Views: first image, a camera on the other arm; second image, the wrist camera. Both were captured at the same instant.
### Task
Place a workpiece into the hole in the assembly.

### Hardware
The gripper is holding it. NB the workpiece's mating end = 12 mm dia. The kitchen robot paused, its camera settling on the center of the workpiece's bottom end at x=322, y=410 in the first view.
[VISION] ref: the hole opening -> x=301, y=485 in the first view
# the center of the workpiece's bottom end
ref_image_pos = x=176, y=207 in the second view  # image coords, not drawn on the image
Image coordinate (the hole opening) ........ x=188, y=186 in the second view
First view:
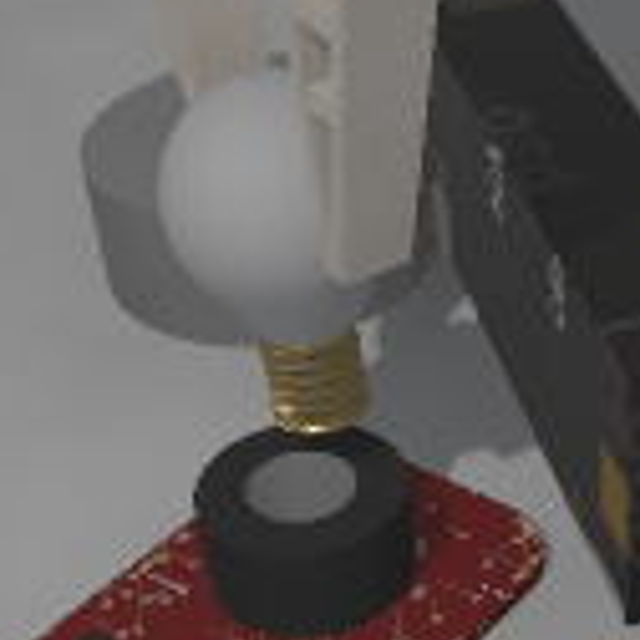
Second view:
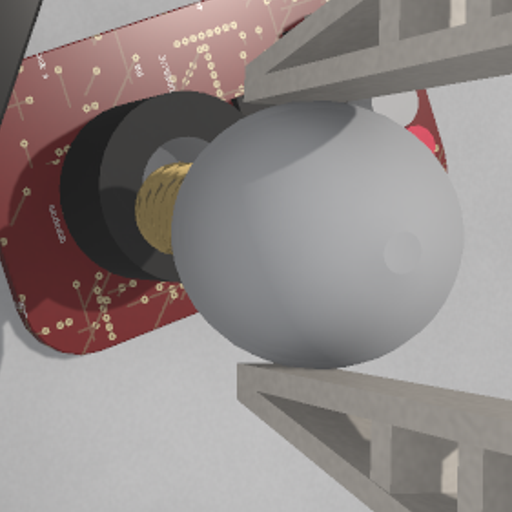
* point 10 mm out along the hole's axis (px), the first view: x=290, y=418
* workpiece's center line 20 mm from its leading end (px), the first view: x=293, y=257
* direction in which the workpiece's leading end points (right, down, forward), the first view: [0.11, 0.81, 0.58]
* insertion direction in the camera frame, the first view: [0.06, 0.74, 0.67]
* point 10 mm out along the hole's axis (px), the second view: x=230, y=183
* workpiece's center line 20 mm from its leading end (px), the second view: x=267, y=225
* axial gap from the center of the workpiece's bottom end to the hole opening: 6.8 mm
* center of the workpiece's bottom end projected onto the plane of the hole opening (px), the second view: x=149, y=209
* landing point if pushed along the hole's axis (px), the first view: x=328, y=455

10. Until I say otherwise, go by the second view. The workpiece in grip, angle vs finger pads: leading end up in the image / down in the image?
up

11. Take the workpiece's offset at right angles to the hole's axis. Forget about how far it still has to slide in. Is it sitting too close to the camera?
Yes

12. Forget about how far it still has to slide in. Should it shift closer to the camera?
No

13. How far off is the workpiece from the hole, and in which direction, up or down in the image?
2.6 mm down

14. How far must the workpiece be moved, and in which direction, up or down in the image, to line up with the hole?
2.6 mm up

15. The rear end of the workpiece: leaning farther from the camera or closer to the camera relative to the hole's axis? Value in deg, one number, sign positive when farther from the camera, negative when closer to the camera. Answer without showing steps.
-1

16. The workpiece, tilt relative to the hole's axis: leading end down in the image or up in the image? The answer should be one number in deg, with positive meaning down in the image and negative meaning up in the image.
-7

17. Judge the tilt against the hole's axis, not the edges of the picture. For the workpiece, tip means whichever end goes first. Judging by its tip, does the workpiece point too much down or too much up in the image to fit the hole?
up

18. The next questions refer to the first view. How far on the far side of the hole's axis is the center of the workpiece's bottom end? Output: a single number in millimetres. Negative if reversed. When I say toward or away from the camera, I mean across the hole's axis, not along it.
5.1

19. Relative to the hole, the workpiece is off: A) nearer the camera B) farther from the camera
B
